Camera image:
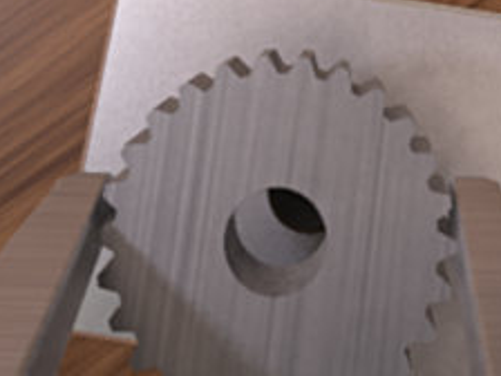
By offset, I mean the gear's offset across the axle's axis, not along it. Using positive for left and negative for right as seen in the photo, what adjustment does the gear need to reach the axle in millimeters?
-2 mm

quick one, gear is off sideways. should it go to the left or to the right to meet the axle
to the right

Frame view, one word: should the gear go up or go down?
up

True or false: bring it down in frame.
False

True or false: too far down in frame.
True
